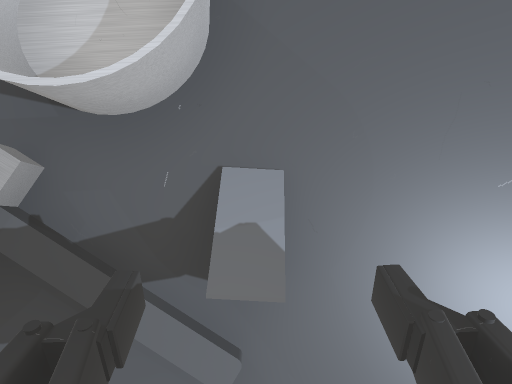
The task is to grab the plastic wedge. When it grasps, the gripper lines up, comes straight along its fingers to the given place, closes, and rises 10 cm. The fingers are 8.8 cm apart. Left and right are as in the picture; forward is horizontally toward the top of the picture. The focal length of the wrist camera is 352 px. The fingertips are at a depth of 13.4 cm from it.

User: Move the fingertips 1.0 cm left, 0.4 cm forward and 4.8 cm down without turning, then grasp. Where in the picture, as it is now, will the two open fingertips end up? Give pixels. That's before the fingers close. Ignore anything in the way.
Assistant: [151, 262] and [321, 259]

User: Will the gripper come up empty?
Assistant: No.

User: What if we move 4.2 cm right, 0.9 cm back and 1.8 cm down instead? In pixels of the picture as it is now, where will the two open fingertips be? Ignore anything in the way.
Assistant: [252, 301] and [454, 296]

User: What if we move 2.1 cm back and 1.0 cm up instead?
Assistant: [132, 356] and [385, 349]

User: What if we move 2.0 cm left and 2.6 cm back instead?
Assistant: [88, 360] and [323, 353]

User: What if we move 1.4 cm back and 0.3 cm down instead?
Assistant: [144, 323] and [371, 317]

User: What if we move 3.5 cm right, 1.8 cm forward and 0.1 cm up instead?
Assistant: [236, 241] and [462, 237]
